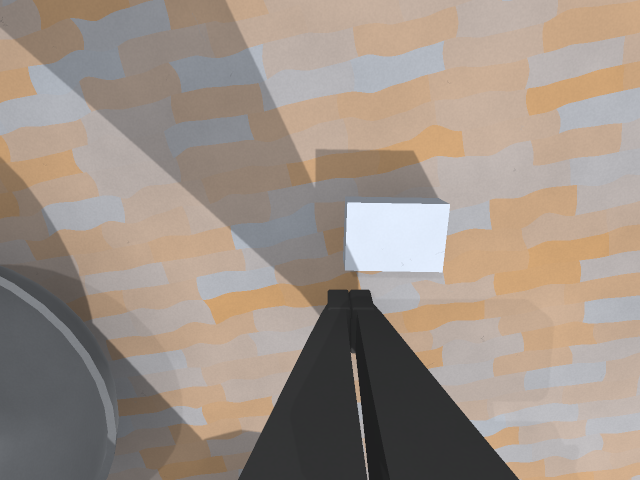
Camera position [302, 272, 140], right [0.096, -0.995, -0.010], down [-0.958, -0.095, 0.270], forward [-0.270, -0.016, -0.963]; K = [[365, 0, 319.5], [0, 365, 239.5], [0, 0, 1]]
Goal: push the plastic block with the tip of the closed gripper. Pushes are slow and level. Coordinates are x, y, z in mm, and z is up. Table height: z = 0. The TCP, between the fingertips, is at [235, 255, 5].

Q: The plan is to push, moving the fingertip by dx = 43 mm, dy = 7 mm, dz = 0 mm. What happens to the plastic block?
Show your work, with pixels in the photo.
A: The push goes from [348, 311] to [342, 206].
In the photo, it goes mostly up.
The center of mass is at [392, 233].
The push's line passes left of the center of mass.
Pushing up, left of the center of mass, turns it clockwise.
Answer: It slides, and turns clockwise by about 65° (seen from above).
